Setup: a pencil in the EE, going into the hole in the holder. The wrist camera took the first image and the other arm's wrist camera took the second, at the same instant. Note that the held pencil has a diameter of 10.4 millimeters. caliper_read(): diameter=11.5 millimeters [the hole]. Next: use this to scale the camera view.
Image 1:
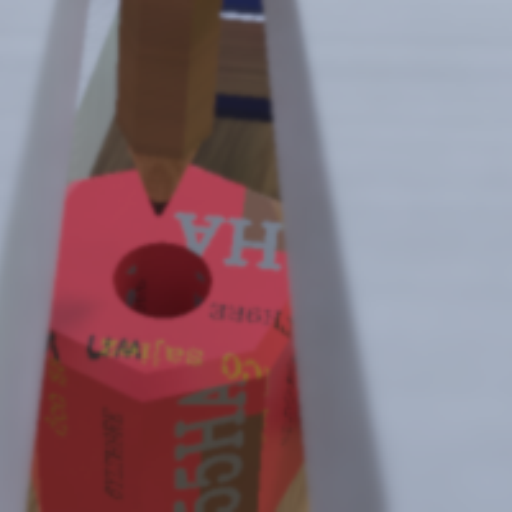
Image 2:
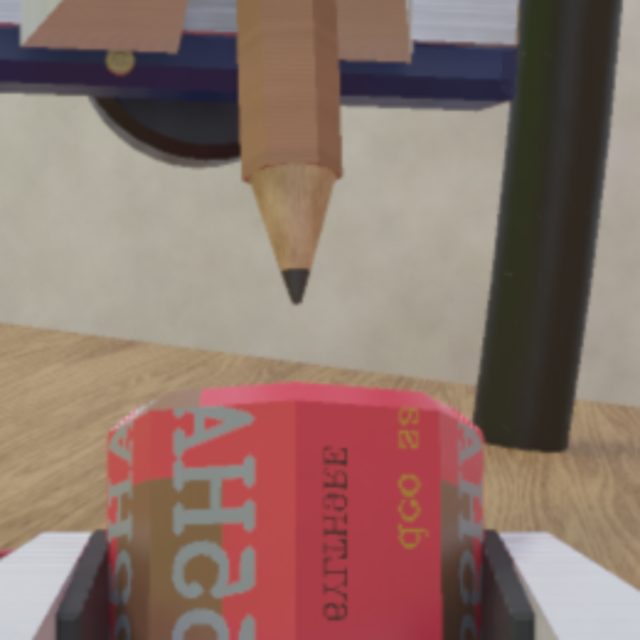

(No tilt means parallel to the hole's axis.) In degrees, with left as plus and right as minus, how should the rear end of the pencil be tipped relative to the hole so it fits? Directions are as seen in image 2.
-1.9°

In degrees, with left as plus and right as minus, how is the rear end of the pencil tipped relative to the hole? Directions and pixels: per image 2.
+1.9°

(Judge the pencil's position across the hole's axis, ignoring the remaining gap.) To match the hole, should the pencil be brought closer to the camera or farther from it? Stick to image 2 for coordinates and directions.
Closer

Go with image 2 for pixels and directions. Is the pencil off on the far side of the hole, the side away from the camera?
Yes
